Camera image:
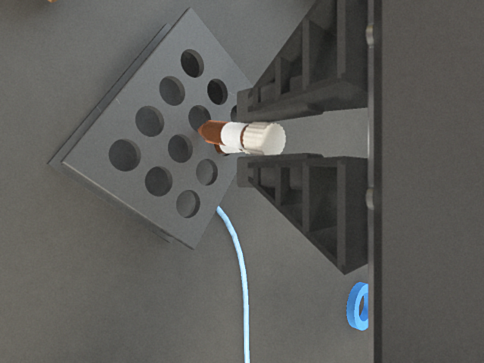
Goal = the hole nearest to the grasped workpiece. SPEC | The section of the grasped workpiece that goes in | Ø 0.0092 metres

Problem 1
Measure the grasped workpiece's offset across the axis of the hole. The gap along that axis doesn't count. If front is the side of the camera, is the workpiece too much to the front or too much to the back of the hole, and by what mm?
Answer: Too much to the front, 2 mm.
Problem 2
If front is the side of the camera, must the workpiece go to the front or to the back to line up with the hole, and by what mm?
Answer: To the back, 2 mm.
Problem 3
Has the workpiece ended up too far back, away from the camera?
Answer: No
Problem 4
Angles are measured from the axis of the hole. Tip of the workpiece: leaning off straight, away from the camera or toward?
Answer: Away
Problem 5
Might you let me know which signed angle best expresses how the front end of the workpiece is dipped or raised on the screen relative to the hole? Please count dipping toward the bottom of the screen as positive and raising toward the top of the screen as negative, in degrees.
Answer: -10°
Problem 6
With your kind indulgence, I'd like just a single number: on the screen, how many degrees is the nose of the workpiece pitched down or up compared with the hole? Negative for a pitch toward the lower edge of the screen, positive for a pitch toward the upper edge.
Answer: +10°
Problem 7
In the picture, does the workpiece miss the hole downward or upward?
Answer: It misses downward in the picture.
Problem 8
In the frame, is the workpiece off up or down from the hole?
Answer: down
